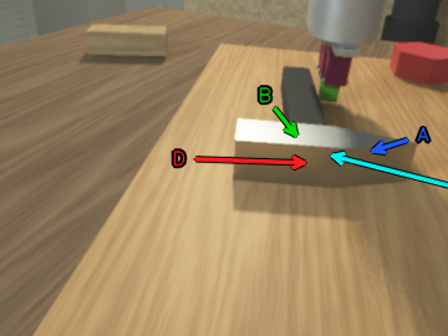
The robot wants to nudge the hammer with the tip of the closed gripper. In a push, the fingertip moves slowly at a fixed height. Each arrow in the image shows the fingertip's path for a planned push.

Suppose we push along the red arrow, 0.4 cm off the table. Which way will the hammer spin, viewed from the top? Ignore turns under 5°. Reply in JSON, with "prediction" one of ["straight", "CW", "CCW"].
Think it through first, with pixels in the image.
The push goes from [196, 159] to [303, 162].
In the image, it goes mostly right.
The center of mass is at [305, 149]. Projected to the push's height, it's at [303, 162].
The push's line passes through the center of mass.
Pushing right, through the center of mass, slides it with almost no turn.
Answer: {"prediction": "straight"}
